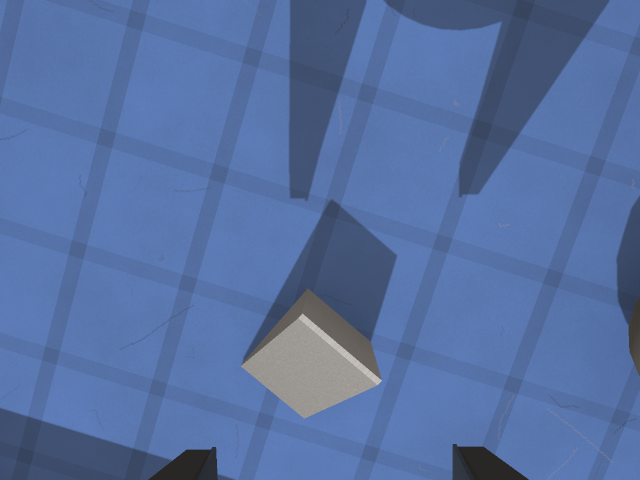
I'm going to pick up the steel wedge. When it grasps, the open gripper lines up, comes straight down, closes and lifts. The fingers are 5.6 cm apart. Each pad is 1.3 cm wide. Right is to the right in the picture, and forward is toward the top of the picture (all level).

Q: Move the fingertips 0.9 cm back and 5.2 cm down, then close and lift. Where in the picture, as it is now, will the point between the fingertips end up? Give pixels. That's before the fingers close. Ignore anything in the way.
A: (330, 402)

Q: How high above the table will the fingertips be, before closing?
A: 2.1 cm

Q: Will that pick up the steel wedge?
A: No.

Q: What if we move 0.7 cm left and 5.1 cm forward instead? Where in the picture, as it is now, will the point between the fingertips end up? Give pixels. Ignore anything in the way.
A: (303, 256)
